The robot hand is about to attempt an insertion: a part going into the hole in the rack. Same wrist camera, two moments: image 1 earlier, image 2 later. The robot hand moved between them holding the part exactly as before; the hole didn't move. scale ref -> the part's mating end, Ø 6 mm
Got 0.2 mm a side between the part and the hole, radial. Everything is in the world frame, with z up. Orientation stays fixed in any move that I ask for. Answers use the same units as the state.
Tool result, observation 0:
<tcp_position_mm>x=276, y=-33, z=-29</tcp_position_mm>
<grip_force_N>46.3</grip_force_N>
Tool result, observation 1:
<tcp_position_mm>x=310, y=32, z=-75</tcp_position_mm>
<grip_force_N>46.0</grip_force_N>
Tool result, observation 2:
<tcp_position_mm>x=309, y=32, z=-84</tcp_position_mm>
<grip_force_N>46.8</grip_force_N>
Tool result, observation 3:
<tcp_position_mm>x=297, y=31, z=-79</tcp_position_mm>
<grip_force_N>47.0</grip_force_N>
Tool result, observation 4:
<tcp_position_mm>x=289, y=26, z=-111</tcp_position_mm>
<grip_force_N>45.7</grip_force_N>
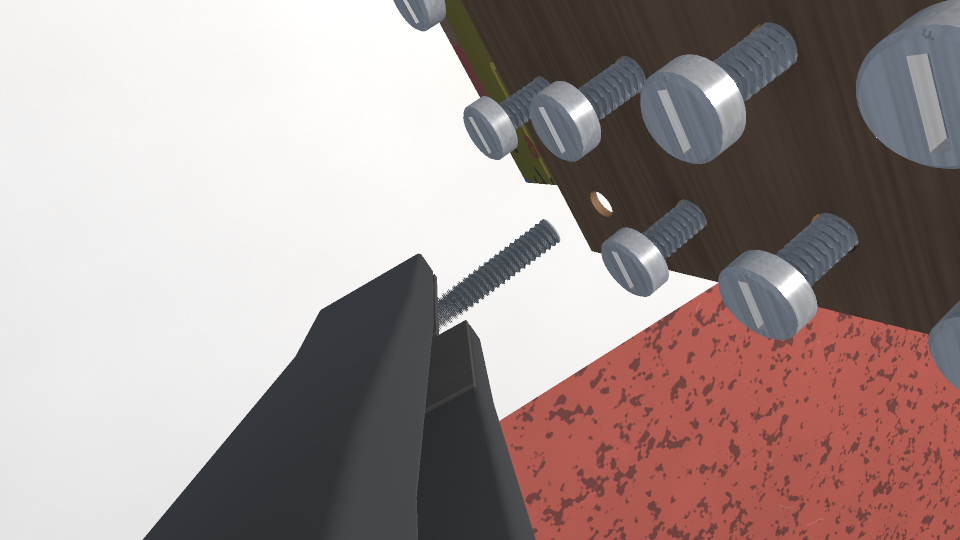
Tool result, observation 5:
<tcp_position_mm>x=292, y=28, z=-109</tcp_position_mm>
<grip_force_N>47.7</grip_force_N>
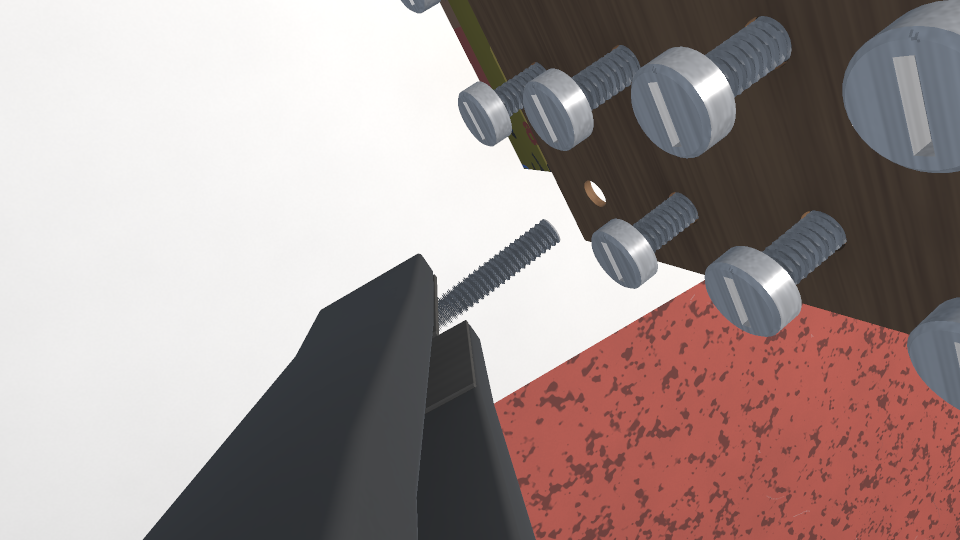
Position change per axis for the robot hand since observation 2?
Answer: x=-17, y=-4, z=-25
